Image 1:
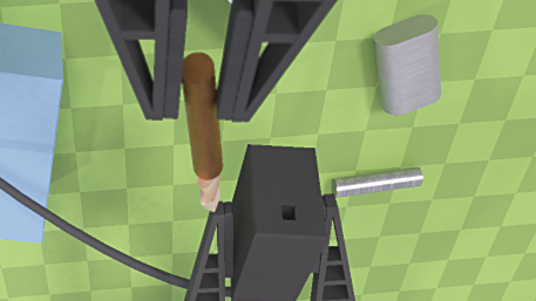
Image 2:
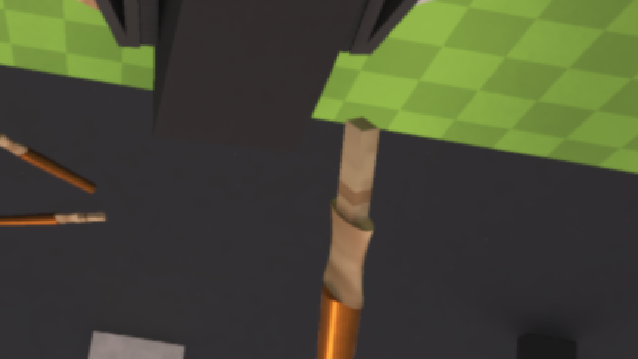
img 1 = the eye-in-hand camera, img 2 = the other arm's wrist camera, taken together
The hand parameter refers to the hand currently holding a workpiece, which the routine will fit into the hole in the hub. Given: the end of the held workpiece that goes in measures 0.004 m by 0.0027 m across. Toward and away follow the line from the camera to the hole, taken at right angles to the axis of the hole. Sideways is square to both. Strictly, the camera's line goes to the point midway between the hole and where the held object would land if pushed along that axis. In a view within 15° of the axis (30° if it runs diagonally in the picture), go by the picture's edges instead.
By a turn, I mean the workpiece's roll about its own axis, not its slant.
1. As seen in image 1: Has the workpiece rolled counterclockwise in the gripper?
No
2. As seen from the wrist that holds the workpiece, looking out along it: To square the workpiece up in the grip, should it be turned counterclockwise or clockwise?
Counterclockwise
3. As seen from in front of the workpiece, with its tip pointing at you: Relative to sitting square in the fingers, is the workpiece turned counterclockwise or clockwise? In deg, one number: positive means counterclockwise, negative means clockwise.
19.3
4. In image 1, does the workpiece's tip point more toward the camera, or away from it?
Away
